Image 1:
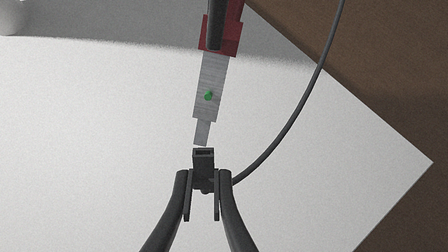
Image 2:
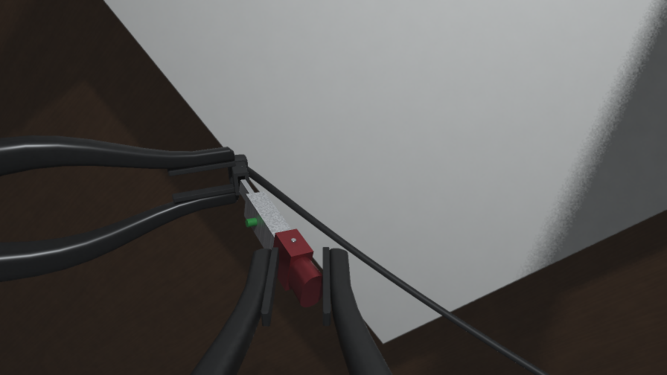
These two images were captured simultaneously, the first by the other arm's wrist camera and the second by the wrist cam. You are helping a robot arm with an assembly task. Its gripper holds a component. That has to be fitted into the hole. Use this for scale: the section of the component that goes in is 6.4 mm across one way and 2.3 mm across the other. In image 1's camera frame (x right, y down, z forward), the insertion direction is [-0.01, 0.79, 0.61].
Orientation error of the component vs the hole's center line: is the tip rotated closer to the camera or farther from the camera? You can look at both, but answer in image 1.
closer
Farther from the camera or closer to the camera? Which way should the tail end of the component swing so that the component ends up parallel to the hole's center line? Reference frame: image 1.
closer
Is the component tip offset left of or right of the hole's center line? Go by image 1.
left
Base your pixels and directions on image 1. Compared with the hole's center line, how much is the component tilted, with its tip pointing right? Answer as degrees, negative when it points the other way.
-13
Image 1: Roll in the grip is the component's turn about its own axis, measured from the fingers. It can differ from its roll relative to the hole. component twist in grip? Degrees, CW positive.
+11°
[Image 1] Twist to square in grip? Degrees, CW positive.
-11°
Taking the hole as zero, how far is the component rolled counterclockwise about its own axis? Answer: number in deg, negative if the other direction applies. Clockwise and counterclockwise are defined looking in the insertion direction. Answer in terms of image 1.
-7
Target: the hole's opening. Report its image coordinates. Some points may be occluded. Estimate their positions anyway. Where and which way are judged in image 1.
(203, 152)
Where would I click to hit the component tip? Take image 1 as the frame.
(199, 144)
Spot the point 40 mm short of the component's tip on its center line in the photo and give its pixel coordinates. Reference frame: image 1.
(215, 63)
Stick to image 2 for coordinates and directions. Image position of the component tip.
(242, 185)
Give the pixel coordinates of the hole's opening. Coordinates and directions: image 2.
(242, 183)
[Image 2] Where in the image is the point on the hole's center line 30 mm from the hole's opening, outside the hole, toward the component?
(249, 211)
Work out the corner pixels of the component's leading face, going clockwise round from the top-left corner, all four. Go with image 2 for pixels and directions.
(240, 179), (245, 179), (244, 191), (239, 191)
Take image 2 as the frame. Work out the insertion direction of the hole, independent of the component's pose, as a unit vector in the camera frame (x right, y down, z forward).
[-0.30, -0.37, 0.88]
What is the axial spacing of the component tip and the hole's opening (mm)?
5 mm
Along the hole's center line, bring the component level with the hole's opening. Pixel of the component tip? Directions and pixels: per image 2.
(240, 181)
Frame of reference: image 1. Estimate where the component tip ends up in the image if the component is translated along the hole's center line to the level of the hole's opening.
(200, 152)
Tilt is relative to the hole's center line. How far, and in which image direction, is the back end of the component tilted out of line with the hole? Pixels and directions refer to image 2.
11° to the right
